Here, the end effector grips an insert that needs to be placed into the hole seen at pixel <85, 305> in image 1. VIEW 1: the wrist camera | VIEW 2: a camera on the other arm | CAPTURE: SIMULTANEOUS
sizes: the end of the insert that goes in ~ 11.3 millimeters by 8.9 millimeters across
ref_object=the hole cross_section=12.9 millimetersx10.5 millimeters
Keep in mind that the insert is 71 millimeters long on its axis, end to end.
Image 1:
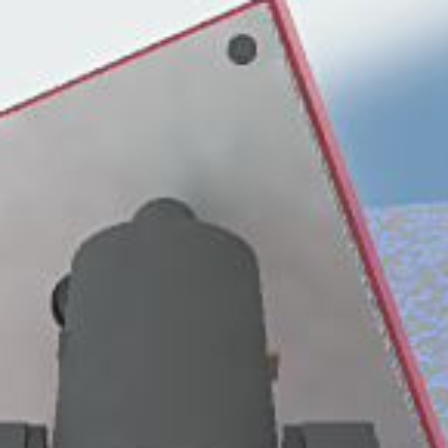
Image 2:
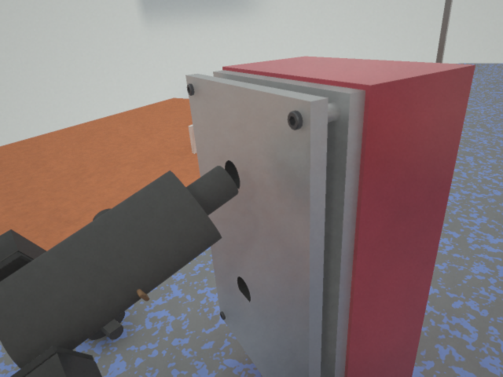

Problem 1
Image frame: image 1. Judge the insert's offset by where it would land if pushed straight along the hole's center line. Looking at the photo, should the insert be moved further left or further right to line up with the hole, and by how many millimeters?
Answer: Further left, 16.1 mm

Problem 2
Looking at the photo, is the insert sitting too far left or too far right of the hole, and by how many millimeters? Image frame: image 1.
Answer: Too far right, 16.1 mm

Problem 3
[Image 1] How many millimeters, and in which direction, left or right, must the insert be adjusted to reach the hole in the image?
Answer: 16.1 mm, left

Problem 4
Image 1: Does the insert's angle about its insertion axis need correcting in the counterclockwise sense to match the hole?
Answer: Yes.

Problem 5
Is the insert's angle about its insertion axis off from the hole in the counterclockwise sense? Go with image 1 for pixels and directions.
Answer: No.

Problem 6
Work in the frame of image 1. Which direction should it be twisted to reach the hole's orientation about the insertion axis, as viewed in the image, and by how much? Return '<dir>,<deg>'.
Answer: counterclockwise,24

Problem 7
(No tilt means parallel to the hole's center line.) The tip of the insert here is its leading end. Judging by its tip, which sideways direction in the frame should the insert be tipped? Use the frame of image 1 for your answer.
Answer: Right

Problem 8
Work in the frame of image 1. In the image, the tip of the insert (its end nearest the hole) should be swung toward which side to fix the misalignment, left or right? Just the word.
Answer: right

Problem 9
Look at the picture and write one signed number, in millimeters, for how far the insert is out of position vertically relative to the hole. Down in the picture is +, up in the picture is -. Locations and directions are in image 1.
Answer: -16.7 mm

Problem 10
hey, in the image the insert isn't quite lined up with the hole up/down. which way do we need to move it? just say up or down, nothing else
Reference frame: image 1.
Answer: down

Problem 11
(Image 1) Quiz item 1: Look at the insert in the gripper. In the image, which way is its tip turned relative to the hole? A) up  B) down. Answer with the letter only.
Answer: A

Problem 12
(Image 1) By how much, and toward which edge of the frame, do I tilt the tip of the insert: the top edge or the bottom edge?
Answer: 20° toward the bottom edge
